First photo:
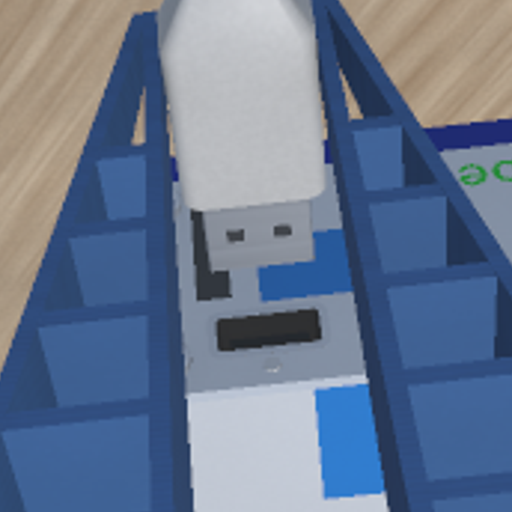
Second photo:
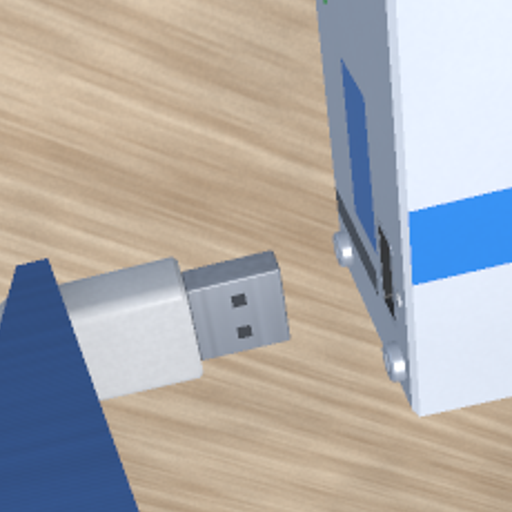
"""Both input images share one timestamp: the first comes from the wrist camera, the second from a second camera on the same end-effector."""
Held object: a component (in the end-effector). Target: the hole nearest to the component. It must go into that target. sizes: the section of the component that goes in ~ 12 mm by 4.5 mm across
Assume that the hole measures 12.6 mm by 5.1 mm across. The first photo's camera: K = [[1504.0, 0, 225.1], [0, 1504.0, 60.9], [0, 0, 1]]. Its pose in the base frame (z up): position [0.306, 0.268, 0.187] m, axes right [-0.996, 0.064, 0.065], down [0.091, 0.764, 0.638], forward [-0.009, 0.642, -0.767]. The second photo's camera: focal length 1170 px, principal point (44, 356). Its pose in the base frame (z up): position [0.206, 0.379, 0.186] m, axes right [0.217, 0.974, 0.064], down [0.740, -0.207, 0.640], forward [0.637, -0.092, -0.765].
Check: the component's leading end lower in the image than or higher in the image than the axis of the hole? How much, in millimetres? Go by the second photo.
0 mm

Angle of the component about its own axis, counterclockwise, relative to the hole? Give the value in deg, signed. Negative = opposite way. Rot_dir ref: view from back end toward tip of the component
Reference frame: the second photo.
0
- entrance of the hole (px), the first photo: (268, 330)
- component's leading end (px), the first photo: (261, 253)
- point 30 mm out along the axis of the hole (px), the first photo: (248, 150)
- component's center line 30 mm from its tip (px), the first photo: (238, 54)
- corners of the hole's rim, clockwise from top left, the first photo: (215, 319), (318, 308), (322, 340), (217, 352)
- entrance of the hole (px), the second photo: (386, 273)
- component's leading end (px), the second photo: (282, 295)
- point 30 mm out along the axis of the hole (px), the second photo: (156, 327)
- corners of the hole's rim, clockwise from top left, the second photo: (377, 222), (389, 245), (395, 322), (384, 298)
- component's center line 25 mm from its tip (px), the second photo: (93, 340)
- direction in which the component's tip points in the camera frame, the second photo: [0.97, -0.23, -0.11]
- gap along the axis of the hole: 13 mm
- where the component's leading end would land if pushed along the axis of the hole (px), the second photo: (386, 270)
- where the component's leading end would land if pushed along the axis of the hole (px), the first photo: (269, 328)
